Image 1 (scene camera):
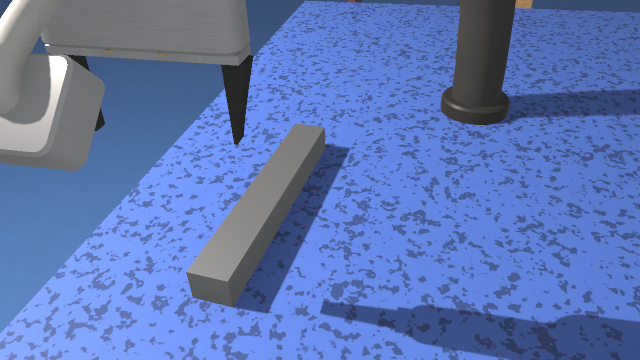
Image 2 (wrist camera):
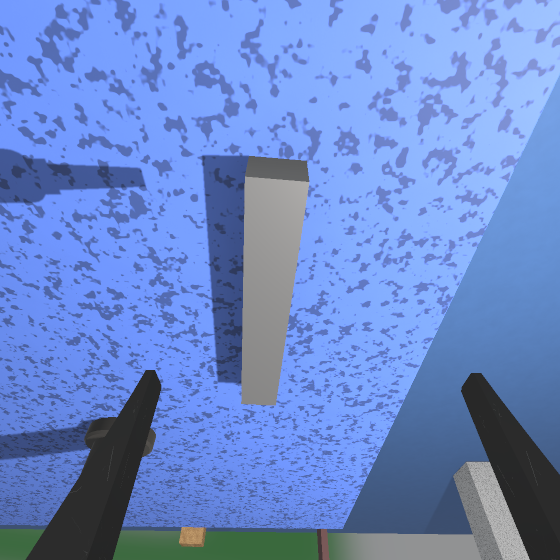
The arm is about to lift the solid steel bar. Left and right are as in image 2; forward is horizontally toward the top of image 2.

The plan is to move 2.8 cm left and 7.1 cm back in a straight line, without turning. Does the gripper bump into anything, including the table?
No
